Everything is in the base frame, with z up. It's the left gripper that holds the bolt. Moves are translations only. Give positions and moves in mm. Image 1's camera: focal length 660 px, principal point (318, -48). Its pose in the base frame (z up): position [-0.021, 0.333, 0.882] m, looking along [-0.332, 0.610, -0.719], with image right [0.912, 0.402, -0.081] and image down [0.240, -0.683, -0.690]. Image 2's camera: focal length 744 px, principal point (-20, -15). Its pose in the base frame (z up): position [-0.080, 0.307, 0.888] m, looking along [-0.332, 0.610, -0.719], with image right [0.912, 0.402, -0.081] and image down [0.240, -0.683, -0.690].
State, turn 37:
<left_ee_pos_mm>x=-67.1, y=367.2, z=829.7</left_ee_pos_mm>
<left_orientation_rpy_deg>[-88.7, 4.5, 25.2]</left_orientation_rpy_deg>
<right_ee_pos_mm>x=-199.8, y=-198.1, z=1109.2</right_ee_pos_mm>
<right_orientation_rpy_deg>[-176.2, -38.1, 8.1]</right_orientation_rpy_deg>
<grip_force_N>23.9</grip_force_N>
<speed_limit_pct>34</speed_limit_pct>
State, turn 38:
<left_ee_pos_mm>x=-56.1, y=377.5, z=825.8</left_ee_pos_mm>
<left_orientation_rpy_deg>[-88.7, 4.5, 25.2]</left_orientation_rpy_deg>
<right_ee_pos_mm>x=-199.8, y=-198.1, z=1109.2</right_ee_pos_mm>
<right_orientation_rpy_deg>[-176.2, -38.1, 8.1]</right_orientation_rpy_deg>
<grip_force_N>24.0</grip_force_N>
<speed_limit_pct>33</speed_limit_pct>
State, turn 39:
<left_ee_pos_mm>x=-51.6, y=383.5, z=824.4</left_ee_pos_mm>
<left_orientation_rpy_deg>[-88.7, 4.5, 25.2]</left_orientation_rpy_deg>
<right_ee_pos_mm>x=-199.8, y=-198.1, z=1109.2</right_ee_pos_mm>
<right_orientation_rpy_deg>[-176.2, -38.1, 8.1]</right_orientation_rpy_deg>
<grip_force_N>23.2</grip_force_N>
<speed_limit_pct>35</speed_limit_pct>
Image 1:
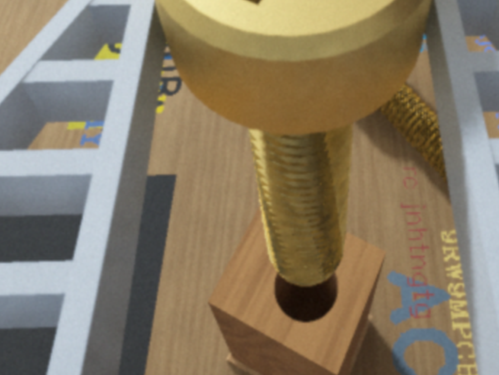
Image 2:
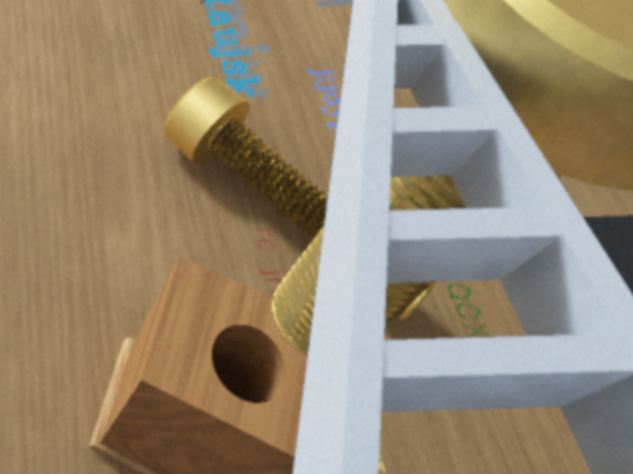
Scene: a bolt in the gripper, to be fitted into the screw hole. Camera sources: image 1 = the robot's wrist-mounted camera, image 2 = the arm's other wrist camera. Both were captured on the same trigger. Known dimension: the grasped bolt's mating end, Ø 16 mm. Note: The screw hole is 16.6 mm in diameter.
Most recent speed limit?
35%
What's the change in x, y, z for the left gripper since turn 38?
x=4.5, y=6.0, z=-1.4
